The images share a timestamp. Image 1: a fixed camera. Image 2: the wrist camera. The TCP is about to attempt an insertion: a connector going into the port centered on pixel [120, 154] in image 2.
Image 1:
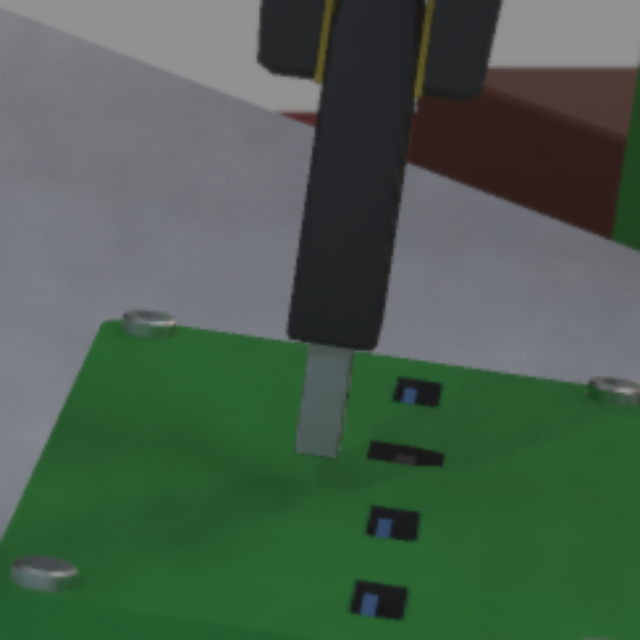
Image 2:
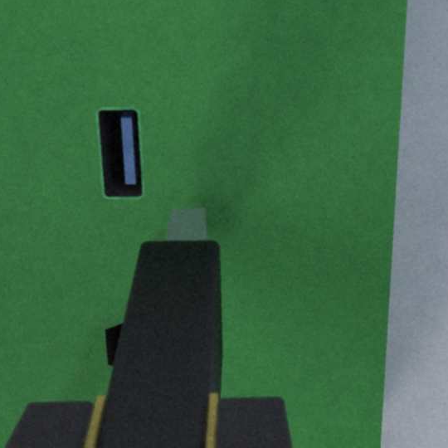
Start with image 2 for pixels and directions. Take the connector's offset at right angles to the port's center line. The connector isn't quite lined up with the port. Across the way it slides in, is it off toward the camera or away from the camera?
away

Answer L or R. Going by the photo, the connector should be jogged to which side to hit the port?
L

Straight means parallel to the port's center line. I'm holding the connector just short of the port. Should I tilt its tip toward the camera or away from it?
Away from the camera.

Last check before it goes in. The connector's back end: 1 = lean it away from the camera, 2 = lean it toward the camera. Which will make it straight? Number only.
2
